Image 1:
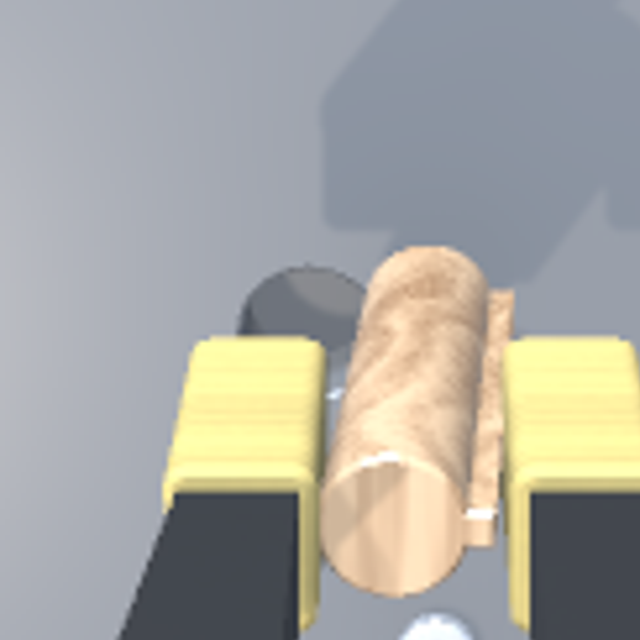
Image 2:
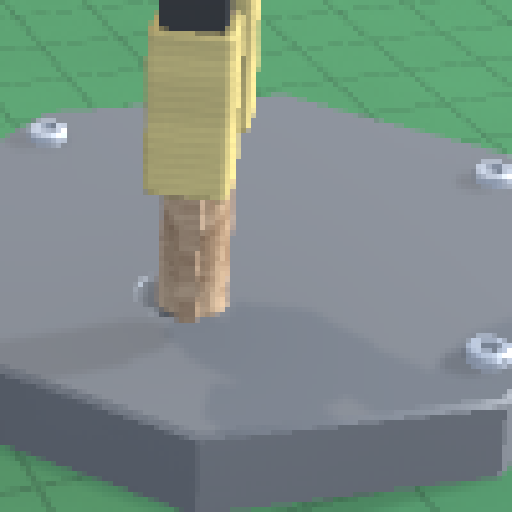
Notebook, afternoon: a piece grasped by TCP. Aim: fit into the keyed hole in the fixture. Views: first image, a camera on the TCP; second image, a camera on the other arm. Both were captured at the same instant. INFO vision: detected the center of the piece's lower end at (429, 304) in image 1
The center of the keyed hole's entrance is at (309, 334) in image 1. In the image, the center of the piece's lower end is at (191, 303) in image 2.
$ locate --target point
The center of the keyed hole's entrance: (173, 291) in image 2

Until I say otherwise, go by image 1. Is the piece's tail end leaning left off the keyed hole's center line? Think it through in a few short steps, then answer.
Tip at (429, 304)
30 mm back along its center line: (398, 488)
If it were straight, that would be at (432, 489)
The difference has a component of 33.2 px left
At about 18.19 px/mm, that's 33.2 / 18.19 = 1.8 mm
Its tail end leans asin(1.8 / 30) = 3° that way, so its tip points right
Answer: Yes

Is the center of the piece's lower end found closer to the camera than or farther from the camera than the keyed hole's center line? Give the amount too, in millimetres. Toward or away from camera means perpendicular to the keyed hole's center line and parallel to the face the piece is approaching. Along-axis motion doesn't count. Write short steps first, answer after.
Image 1: tip at (429, 304), keyed hole at (309, 334)
Image 2: tip at (191, 303), keyed hole at (173, 291)
Let g be the gap along the axis, d the offset away from image 1's camera, and s the offset to the right in image 1
s ≈ 7.8 mm
In image 1 it looks -2.7 mm out along the axis: 0.35 g + 0.93 d - 0.06 s = -2.7
In image 2 it looks -1.3 mm out along the axis: 0.88 g + 0.09 d - 0.47 s = -1.3
Solving: g = 3.1 mm, d = -3.5 mm
Answer: 3.5 mm closer
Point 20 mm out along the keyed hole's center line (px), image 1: (297, 450)
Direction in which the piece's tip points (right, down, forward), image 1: [0.06, -0.33, 0.94]
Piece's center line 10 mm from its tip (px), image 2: (195, 224)
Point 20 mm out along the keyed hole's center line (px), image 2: (180, 140)
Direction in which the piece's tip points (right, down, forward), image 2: [-0.05, 0.96, 0.29]
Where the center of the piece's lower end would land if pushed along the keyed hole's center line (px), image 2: (190, 327)
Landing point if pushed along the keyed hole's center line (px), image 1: (429, 288)

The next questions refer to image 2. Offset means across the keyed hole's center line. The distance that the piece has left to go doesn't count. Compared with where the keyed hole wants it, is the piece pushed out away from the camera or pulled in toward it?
Pulled in
